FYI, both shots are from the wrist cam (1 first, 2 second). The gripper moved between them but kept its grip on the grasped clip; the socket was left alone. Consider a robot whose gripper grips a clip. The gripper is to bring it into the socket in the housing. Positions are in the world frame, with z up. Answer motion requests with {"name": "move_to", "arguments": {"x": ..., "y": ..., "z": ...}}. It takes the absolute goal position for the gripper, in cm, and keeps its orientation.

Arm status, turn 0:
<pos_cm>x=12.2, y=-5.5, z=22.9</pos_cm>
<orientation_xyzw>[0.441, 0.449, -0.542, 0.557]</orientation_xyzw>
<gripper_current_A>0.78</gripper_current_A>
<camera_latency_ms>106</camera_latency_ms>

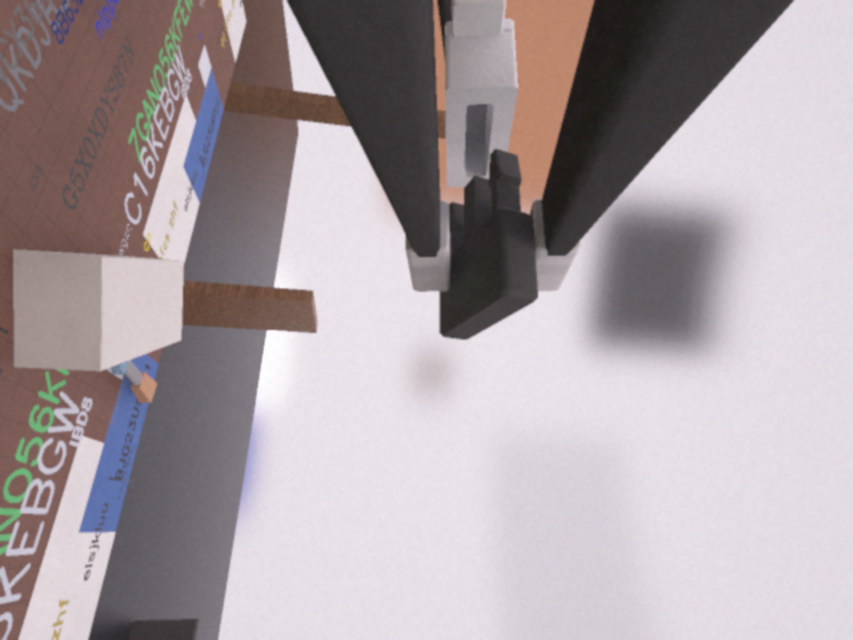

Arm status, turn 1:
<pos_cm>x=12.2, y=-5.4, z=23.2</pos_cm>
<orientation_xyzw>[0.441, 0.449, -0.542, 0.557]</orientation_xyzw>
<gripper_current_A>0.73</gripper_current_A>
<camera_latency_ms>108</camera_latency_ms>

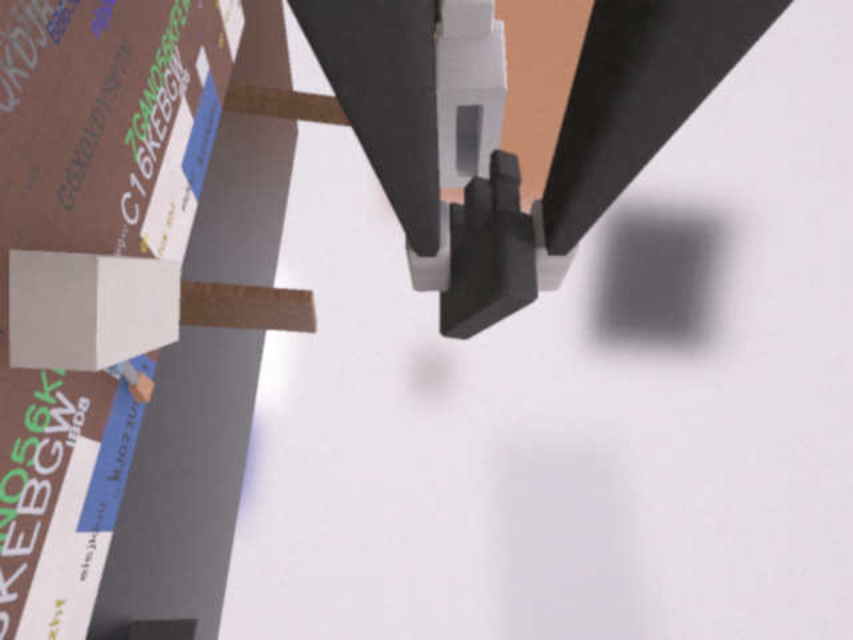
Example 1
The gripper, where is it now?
x=12.2, y=-5.4, z=23.2
